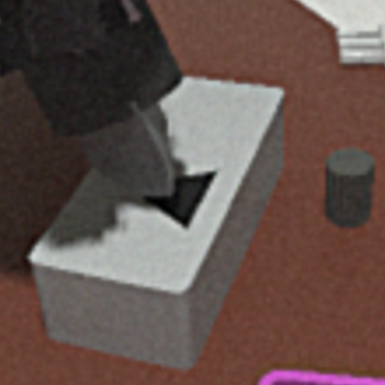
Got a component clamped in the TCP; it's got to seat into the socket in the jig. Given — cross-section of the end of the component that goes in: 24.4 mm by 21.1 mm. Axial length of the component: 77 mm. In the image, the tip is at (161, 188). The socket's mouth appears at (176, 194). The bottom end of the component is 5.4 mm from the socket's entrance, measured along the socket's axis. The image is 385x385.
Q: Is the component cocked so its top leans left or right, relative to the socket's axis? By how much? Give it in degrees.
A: left, 19 deg
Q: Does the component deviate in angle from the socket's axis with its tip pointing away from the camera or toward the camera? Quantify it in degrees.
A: toward, 9 deg
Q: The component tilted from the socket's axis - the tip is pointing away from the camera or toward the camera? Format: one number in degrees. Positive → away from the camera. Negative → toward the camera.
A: -9
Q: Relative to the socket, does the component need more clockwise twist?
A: Yes.
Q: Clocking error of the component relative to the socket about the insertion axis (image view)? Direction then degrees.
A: CCW 21 deg
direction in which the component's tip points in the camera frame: [0.42, 0.84, 0.33]
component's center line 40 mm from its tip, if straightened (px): (148, 55)
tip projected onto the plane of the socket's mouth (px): (162, 204)
